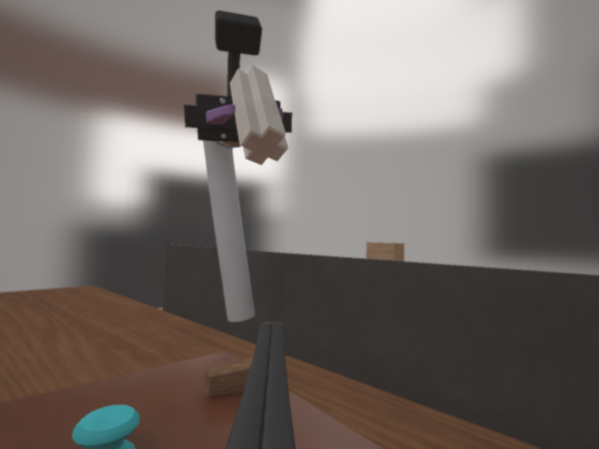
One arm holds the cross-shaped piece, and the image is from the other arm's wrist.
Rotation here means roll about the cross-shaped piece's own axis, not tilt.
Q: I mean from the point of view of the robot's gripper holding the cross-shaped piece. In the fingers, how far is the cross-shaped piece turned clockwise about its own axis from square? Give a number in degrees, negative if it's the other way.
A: -25
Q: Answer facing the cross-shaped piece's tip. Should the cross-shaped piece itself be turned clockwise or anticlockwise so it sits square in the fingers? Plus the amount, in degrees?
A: anticlockwise, 25 degrees
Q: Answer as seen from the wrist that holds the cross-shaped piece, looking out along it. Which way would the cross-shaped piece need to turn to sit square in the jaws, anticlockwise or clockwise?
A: clockwise
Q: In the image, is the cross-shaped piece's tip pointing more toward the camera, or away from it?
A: toward
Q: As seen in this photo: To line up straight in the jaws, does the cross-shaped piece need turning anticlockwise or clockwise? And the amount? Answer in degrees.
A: anticlockwise, 25 degrees
